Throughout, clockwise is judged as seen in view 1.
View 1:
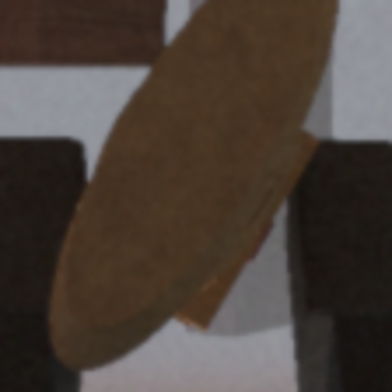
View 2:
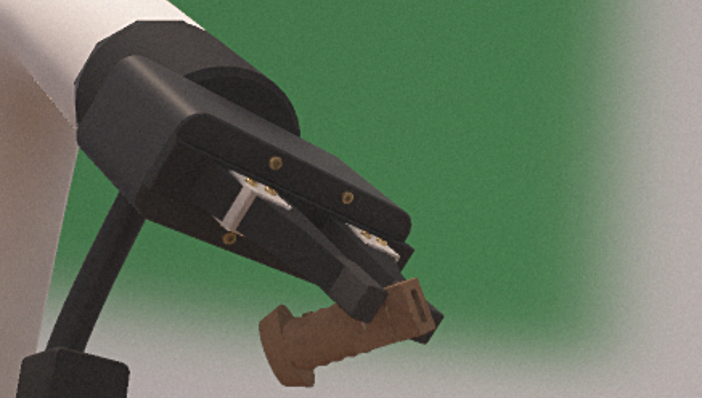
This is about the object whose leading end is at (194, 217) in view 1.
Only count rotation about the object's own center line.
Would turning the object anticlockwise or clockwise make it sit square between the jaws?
anticlockwise

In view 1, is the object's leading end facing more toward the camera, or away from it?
away

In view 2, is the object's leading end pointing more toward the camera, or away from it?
toward
